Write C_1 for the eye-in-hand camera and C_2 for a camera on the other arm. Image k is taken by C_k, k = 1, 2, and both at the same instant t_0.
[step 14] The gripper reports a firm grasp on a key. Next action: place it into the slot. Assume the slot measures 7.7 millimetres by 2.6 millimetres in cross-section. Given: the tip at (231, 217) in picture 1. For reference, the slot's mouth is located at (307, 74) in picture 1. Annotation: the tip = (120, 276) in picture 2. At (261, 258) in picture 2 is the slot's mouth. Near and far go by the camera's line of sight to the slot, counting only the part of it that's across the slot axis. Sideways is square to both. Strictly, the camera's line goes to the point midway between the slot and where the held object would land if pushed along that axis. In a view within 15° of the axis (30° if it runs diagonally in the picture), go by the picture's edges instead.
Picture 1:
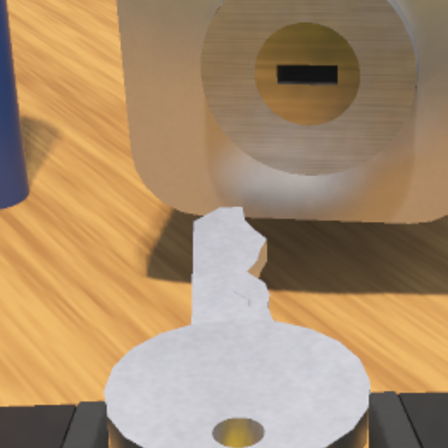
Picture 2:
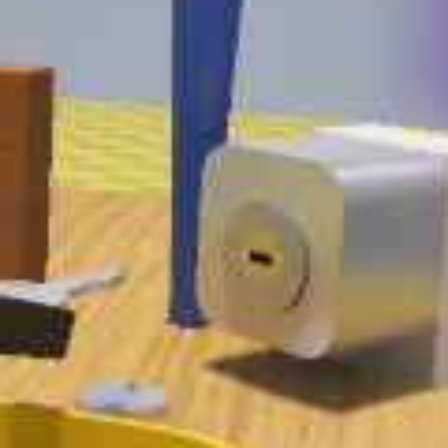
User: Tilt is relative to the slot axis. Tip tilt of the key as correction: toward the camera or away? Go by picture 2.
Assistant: As correction, the tip should be tilted 11° toward the camera.
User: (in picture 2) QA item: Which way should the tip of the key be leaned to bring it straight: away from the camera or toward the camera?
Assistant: The tip should be leaned 11° toward the camera.
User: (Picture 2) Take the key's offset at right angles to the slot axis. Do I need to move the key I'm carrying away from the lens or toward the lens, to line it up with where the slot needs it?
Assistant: I need to move it toward the lens.
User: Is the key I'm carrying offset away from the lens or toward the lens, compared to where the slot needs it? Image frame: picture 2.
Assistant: It's offset away from the lens.
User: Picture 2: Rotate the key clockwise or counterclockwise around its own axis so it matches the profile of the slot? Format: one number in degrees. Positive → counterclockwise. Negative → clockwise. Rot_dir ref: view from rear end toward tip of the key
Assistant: +1
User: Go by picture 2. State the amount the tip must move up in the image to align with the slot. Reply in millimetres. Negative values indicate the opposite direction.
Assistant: -1
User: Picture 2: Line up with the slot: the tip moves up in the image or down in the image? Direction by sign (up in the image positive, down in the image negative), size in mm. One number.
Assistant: -1
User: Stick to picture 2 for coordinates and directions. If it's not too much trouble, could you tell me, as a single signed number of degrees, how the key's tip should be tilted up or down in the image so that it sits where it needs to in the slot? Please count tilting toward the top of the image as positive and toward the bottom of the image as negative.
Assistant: -4°
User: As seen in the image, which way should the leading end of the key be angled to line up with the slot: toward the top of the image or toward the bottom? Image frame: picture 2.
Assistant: bottom
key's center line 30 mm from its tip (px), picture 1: (236, 377)
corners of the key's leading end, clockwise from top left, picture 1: (219, 207), (242, 206), (242, 228), (220, 228)
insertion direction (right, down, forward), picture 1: [0.19, -0.55, 0.82]
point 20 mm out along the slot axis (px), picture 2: (198, 267)
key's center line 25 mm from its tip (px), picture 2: (43, 295)
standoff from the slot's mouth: 42 mm
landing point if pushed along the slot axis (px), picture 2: (255, 256)
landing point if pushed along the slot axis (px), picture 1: (292, 74)
